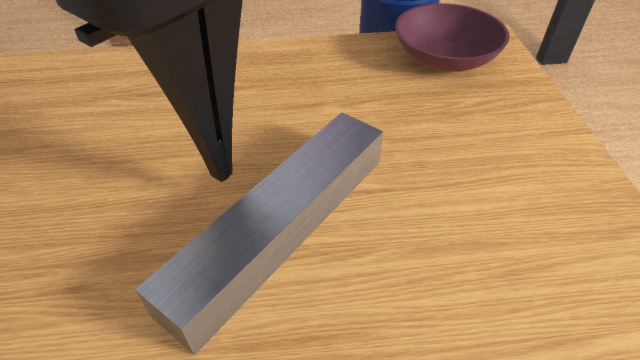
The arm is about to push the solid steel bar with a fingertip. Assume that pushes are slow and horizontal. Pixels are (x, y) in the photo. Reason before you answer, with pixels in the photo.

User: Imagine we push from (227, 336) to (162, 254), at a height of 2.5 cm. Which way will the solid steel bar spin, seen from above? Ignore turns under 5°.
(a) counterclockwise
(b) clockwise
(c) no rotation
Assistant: Center of mass: (279, 214)
Looking along the push, its line passes 7.3 cm left of the center of mass.
Pushing on the left turns it clockwise.
Answer: b
